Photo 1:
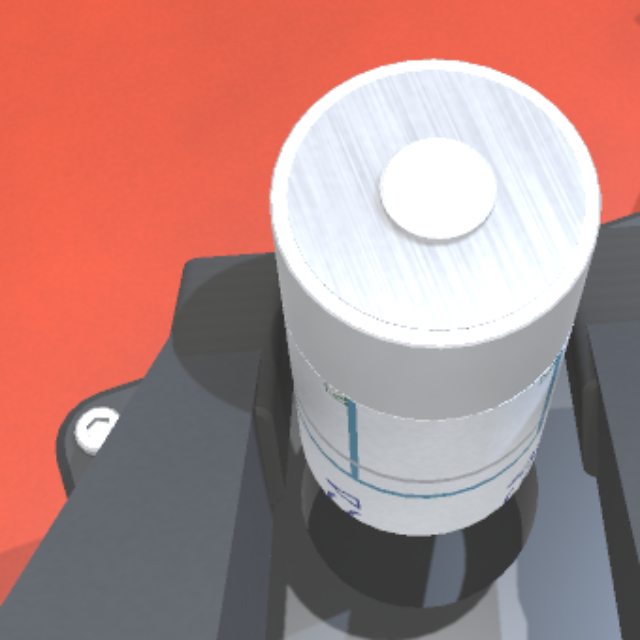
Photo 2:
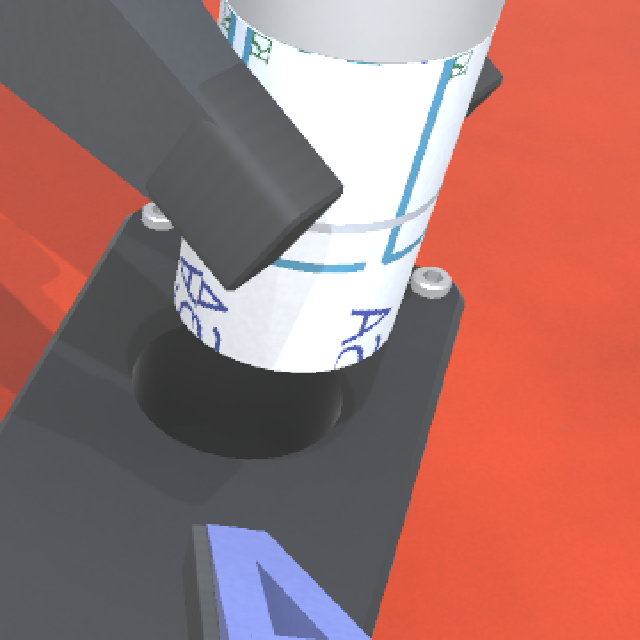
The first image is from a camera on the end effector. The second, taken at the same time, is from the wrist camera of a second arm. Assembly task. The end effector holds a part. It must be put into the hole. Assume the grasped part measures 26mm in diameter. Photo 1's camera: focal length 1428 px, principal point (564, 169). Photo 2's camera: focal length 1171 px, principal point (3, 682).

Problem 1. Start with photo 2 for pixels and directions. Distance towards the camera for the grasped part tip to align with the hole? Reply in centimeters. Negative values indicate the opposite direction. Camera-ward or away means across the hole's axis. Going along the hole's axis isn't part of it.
-0.11
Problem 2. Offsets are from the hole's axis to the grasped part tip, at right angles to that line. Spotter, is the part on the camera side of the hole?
Yes
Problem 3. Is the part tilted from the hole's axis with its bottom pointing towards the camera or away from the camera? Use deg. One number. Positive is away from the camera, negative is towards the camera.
-1
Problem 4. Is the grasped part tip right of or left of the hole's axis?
right
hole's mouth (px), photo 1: (421, 488)
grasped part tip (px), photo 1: (421, 418)
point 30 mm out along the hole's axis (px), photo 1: (432, 390)
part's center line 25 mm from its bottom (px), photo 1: (428, 323)
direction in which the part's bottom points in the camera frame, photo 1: [-0.11, 0.50, 0.86]
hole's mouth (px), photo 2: (236, 386)
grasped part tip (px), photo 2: (282, 305)
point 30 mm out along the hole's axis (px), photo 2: (286, 168)
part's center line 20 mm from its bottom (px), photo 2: (322, 143)
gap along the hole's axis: 1.39 cm
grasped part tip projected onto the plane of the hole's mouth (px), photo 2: (259, 396)
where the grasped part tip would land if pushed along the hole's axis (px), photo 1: (417, 460)
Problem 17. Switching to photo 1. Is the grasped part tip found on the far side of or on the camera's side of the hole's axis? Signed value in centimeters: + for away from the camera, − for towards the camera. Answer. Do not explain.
0.32
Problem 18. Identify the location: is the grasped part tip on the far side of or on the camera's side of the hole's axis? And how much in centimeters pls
0.32 cm to the far side
